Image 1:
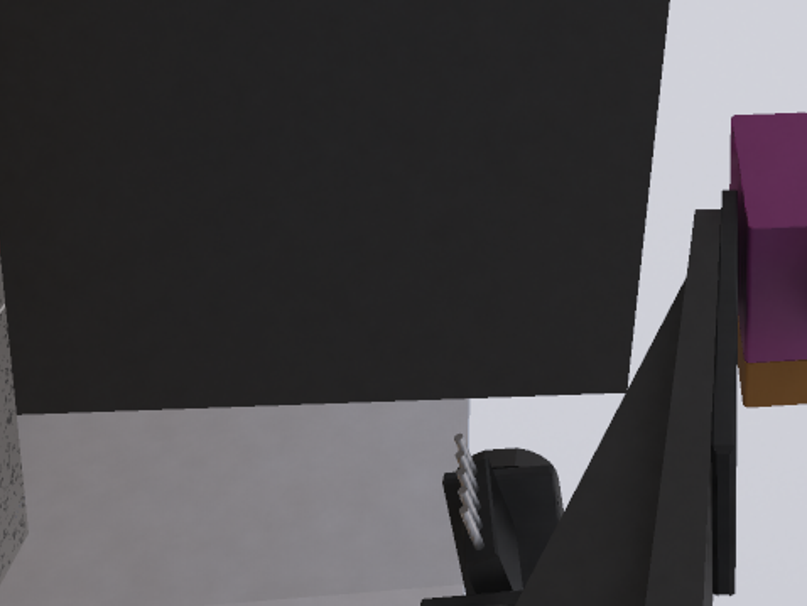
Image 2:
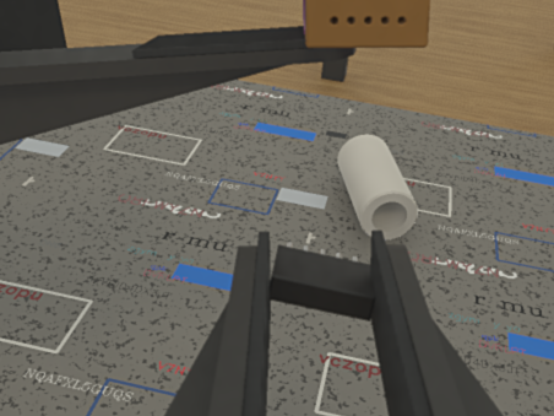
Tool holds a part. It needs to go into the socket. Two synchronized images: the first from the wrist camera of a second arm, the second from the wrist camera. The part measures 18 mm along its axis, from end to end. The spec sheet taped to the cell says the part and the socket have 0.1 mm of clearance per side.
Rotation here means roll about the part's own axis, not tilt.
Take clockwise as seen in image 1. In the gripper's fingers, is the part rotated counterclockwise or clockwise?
counterclockwise
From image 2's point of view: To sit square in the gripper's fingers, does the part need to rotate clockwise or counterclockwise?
counterclockwise
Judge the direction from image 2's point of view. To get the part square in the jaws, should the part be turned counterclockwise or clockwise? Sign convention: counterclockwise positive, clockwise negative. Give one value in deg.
+12
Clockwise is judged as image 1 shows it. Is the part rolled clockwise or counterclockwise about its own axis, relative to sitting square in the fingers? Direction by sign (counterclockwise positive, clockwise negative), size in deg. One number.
+12
